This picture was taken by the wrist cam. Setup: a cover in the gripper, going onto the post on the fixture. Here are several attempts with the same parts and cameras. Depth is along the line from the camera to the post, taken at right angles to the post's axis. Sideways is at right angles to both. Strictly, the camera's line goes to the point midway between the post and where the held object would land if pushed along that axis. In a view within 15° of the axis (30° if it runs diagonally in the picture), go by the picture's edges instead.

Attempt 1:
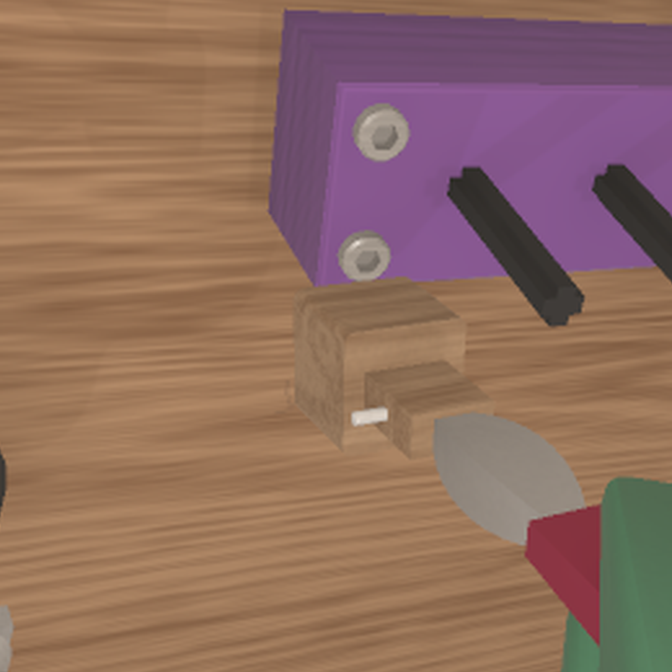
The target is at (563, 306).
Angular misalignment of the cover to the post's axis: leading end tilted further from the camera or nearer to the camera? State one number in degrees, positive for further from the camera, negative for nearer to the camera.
6.7
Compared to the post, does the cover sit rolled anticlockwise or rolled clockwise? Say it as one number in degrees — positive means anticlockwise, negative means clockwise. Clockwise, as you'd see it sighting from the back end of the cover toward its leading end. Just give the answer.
0.7
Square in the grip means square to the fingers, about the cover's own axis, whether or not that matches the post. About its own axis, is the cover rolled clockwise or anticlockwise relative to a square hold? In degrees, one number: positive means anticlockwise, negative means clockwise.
-0.4
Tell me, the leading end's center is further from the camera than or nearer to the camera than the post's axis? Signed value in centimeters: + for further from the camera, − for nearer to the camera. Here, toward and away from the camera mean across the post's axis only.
-1.76
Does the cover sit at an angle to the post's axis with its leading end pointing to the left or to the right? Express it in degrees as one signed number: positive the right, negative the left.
-10.5
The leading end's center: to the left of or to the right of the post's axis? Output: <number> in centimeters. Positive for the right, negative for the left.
-2.15

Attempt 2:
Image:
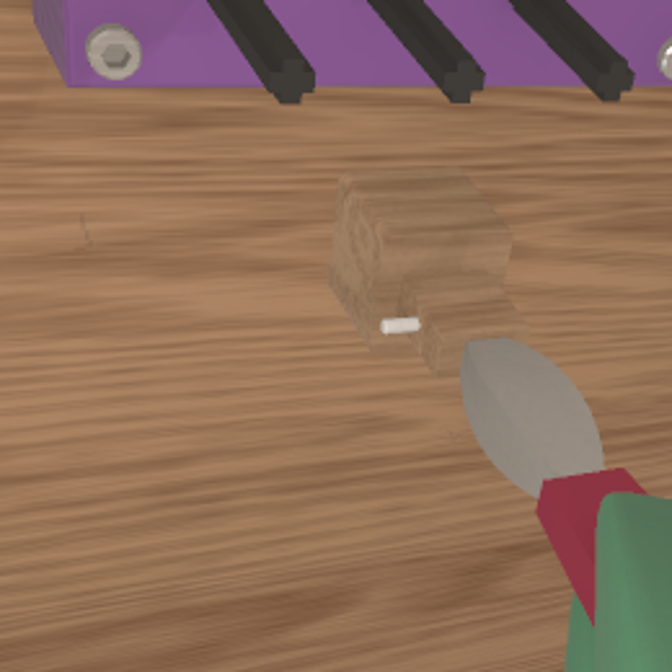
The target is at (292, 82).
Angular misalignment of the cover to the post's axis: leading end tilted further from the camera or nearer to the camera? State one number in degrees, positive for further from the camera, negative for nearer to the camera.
0.0
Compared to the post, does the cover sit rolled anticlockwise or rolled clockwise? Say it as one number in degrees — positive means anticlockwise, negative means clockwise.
0.0
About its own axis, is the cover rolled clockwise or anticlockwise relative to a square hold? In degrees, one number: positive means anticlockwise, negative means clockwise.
0.0
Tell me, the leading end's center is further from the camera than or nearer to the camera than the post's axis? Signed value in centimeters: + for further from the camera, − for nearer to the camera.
0.00
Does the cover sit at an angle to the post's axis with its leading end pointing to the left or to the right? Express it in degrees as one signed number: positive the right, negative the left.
0.0
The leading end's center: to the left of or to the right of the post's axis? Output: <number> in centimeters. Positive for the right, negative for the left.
0.00

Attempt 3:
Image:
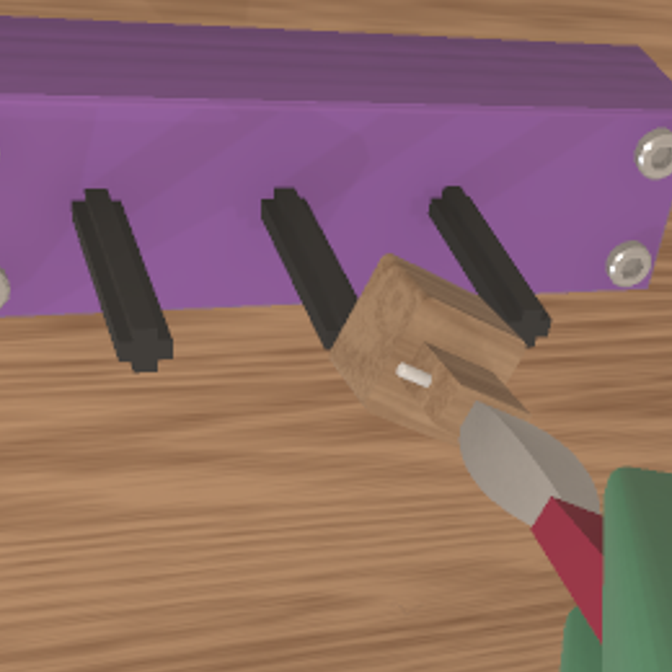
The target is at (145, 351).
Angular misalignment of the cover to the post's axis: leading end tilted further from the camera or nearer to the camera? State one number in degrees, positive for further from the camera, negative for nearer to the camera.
9.5
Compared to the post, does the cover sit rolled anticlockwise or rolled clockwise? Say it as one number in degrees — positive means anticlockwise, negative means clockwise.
-26.7
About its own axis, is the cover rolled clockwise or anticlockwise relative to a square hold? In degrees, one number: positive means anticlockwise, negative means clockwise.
-26.7
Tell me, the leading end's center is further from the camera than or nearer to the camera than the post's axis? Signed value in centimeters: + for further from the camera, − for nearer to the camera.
0.70
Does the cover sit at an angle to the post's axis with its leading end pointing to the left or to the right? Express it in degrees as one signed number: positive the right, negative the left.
-4.9
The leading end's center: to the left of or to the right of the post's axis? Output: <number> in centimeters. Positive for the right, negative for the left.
2.58

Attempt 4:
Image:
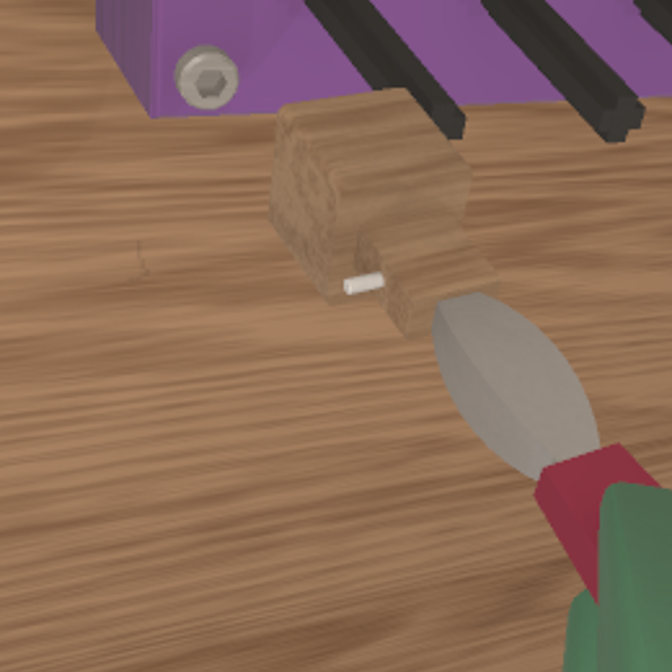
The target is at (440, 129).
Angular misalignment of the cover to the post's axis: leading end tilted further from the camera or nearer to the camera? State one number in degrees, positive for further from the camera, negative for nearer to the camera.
-7.5
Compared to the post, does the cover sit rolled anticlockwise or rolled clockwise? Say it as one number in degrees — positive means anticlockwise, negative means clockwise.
2.5
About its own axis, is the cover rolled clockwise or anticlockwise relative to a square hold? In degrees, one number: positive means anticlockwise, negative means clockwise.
3.2
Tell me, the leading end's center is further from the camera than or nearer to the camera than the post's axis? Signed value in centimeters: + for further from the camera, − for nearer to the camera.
-0.68
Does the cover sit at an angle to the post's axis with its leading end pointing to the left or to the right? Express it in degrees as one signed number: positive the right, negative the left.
-0.7
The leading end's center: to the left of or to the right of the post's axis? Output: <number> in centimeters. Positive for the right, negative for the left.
-0.94

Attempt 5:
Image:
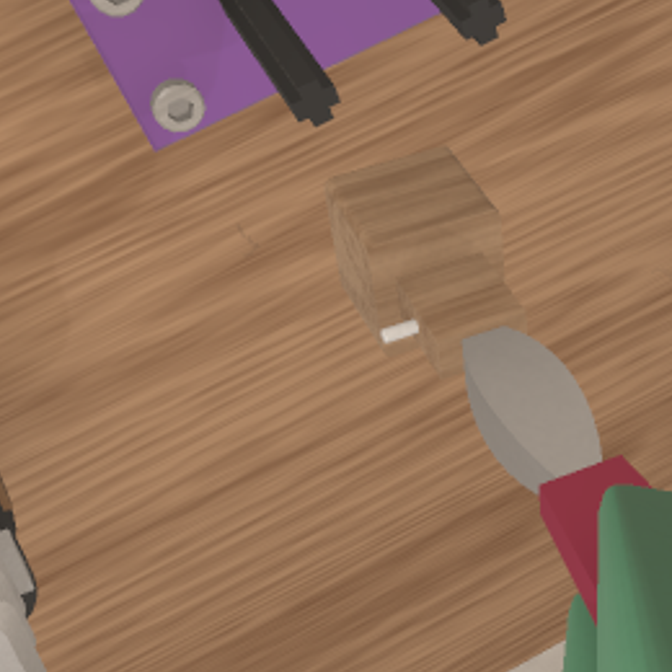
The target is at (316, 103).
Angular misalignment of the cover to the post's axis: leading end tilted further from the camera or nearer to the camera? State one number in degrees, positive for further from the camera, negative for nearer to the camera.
0.0
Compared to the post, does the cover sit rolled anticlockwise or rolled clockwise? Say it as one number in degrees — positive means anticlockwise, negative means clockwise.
-12.3
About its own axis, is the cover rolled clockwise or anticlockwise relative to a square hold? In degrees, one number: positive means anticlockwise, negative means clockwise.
14.7
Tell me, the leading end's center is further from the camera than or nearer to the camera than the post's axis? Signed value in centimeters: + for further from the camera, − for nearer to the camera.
-0.27
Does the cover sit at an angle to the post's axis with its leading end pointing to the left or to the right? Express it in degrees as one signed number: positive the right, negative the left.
0.0
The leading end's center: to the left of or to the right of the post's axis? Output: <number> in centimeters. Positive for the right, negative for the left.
-0.02

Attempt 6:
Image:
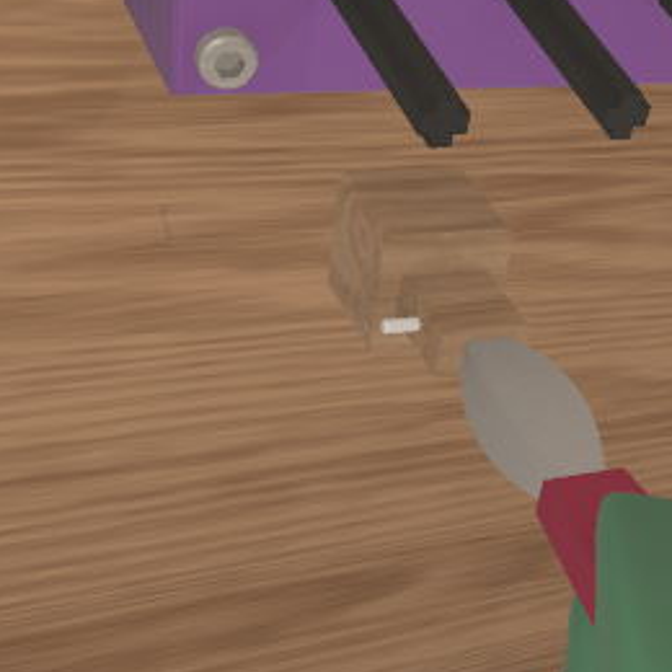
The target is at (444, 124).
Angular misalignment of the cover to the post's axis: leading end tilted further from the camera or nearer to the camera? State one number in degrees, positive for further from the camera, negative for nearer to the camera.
5.4
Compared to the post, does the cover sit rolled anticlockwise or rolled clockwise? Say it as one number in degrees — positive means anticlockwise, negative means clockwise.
-0.8
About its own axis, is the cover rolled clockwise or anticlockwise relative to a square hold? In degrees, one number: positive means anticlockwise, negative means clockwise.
0.0
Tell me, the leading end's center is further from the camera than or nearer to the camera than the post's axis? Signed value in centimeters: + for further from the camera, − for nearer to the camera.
0.32
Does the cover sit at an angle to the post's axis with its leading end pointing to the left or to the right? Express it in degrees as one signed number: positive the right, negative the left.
-3.2
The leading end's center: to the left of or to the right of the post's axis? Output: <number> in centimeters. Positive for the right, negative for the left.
-0.99

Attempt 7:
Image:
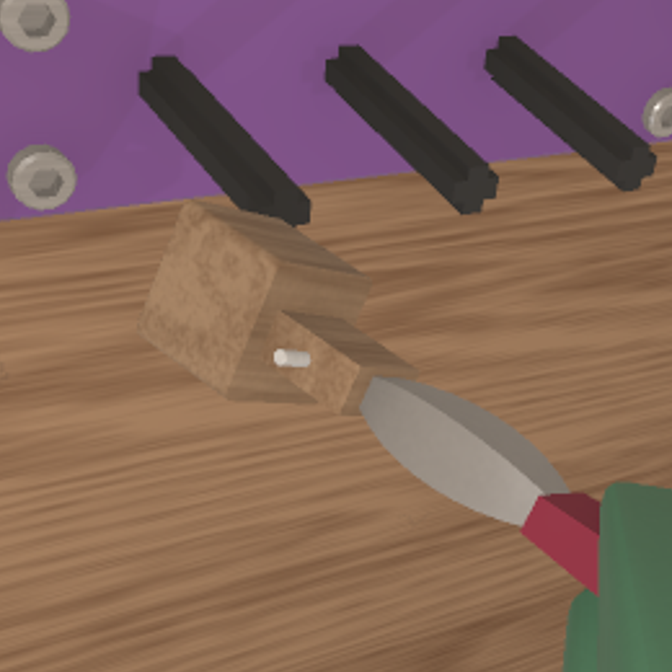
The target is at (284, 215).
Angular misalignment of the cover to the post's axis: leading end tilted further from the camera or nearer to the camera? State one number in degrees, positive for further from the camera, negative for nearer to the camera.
-9.6
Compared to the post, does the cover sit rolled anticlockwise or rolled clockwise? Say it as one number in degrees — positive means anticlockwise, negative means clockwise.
-25.2
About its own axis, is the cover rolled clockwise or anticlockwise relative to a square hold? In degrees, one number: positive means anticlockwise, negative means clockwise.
-25.2
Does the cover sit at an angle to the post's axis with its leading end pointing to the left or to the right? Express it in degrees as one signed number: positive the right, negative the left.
-12.6
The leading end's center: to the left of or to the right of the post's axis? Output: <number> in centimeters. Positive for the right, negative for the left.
-0.89

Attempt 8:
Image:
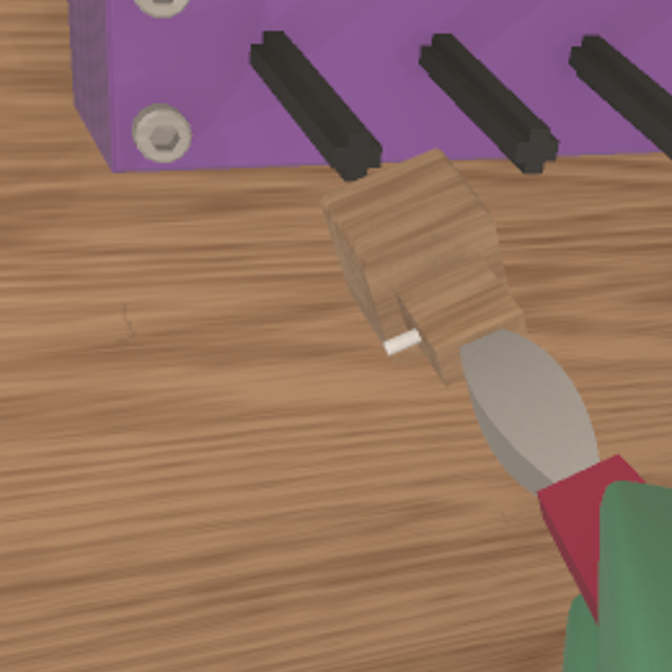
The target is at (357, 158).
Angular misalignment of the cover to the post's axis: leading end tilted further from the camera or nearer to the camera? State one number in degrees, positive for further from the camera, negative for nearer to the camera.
-2.4
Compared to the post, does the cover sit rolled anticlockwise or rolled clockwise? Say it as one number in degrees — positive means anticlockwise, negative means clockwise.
21.5
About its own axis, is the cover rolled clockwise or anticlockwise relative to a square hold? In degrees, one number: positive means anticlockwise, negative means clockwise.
21.8
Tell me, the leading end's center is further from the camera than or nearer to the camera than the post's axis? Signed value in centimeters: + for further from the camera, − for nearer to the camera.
0.04
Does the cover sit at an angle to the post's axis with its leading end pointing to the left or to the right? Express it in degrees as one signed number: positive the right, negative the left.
2.3
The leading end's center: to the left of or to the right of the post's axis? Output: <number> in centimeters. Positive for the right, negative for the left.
-0.13
